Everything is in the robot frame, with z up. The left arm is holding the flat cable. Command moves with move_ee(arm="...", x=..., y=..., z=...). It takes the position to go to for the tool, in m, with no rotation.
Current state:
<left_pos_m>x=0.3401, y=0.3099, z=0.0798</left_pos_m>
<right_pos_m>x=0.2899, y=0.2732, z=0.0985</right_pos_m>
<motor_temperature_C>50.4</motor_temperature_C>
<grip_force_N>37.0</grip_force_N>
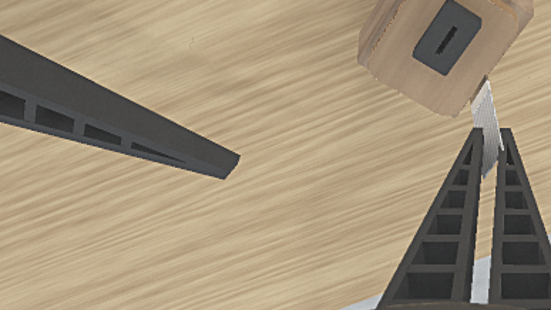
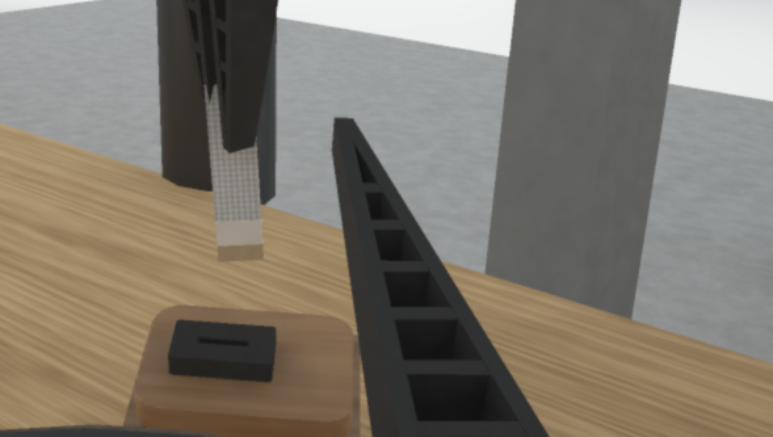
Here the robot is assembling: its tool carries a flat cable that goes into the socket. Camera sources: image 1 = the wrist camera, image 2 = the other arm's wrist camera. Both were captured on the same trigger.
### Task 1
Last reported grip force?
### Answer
37.0 N
